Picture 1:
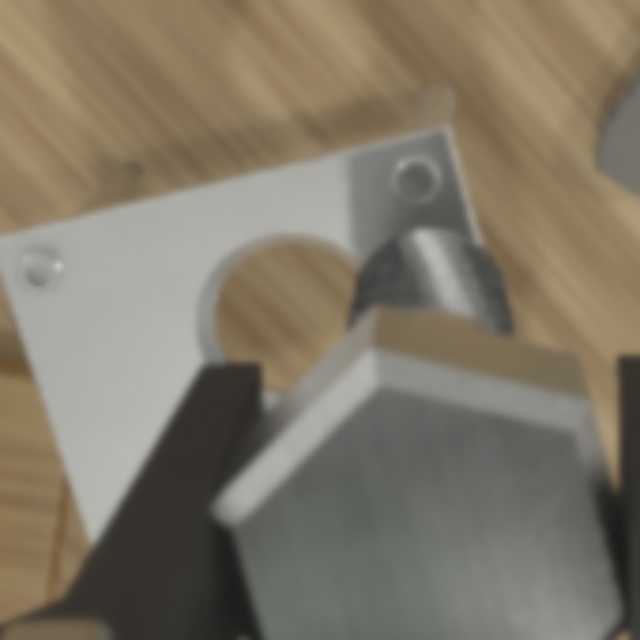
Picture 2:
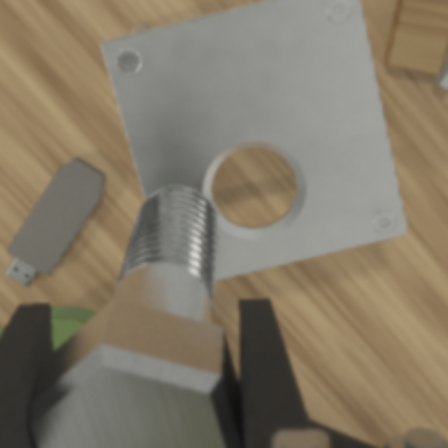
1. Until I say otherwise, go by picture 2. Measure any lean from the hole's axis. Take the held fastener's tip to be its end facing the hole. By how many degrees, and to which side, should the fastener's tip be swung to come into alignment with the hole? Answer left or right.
4 degrees, left
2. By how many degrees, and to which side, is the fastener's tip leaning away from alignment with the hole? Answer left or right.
4 degrees, right
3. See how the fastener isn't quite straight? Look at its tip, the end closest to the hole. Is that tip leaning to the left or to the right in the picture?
Right
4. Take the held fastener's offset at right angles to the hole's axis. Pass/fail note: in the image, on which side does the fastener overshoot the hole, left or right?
Left
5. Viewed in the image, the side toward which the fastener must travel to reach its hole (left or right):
Right
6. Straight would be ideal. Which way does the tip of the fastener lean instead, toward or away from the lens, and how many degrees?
Toward the lens, 4°
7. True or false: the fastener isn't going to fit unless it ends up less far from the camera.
True
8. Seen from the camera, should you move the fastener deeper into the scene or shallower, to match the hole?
Shallower
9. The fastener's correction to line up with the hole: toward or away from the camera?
Toward
